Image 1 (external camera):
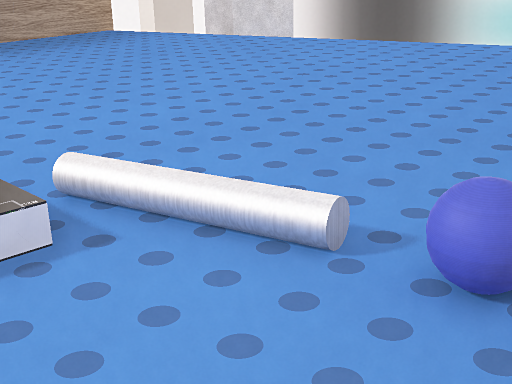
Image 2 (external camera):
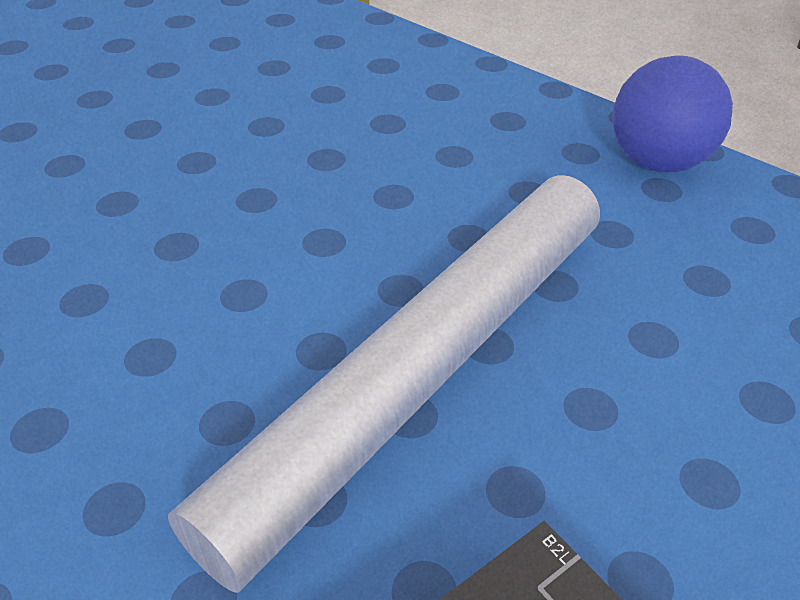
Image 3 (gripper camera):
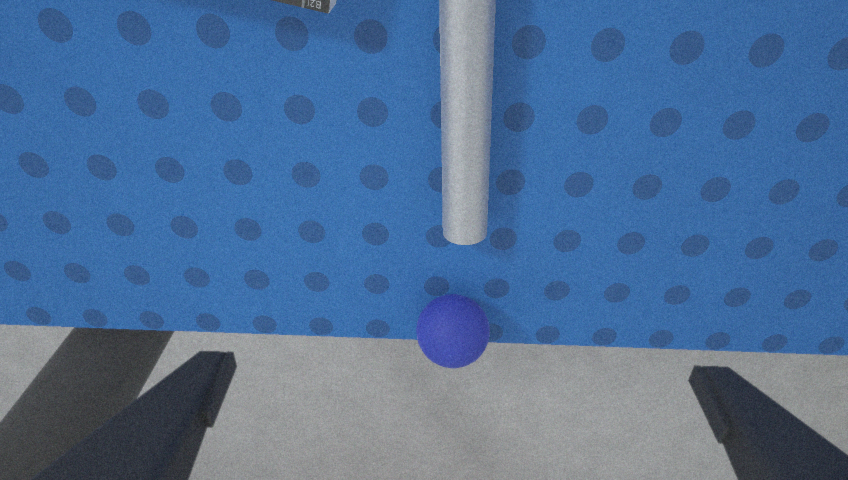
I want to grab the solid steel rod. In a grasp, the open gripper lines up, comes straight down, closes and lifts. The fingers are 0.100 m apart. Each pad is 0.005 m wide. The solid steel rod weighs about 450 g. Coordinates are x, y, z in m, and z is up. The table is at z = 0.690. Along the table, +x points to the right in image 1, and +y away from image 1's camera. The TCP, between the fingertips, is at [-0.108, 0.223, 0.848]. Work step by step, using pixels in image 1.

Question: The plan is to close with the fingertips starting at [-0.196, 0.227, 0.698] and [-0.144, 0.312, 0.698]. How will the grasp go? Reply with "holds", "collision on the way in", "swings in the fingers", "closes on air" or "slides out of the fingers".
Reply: Open fingertips: [5, 213] and [150, 158]
Their height above the table: 0.008 m
Way in: a finger hits the book at [4, 188].
Answer: collision on the way in
